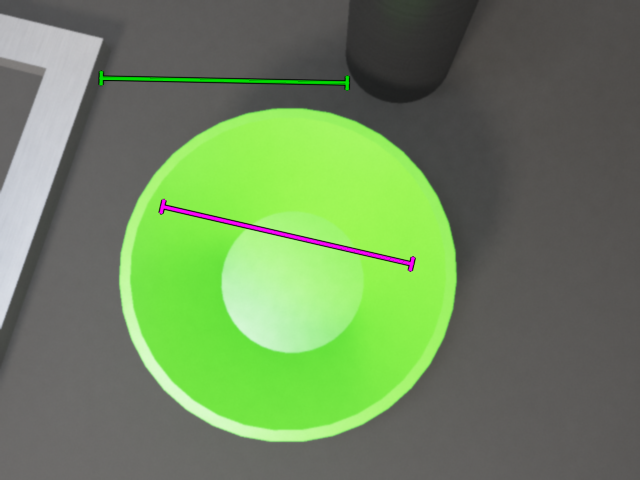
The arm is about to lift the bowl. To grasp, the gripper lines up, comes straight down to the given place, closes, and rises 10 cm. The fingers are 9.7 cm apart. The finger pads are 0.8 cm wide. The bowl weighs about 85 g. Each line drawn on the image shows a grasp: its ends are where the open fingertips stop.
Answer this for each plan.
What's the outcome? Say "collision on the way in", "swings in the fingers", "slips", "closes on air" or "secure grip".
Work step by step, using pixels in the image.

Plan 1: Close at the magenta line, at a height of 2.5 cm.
Open fingertips: (162, 206) and (411, 264)
Way in: a finger hits the bowl at (150, 199).
Answer: collision on the way in
